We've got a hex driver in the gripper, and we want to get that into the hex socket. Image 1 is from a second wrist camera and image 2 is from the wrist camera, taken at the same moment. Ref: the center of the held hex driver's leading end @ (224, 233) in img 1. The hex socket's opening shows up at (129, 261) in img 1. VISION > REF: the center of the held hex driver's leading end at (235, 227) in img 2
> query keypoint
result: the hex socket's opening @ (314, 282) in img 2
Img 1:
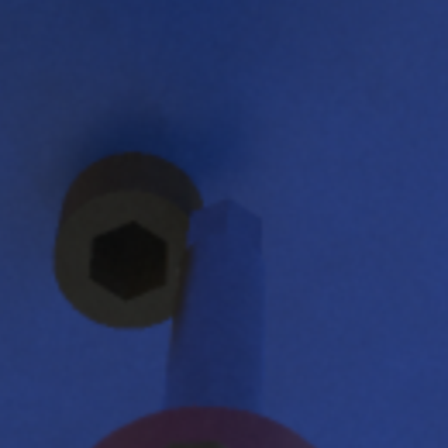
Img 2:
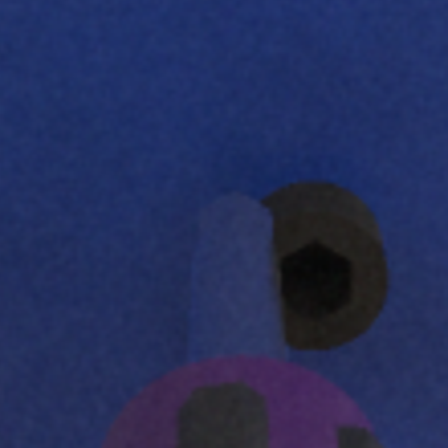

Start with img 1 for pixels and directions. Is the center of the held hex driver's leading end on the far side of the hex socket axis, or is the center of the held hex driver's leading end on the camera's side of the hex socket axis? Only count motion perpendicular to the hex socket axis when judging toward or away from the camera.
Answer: camera's side
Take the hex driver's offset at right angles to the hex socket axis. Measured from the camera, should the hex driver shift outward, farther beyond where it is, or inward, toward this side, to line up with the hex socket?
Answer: Outward
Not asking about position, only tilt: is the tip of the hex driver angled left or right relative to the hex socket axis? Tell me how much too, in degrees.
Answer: 3° right
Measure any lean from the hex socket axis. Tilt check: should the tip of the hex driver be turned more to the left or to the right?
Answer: left
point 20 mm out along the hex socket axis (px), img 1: (122, 349)
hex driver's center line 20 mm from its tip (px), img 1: (218, 317)
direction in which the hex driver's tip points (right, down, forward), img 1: [-0.07, -0.32, 0.94]
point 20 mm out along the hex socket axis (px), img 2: (319, 352)
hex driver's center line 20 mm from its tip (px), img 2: (236, 300)
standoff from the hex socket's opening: 0.3 mm
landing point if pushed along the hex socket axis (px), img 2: (235, 226)
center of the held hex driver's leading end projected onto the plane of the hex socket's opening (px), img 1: (224, 232)
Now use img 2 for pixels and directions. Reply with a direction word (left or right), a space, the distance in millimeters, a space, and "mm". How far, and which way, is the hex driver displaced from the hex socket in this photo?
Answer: left 8.2 mm
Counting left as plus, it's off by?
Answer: 8.2 mm
